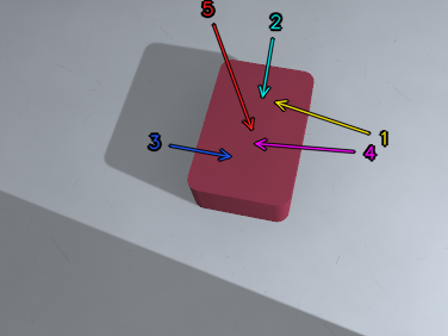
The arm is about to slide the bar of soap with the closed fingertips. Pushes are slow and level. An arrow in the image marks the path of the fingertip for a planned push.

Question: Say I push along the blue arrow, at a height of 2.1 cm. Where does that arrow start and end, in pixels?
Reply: From [170, 145] to [229, 156]

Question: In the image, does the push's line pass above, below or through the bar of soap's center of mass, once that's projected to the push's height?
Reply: Below it

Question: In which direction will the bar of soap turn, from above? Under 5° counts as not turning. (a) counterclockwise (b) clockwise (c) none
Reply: a
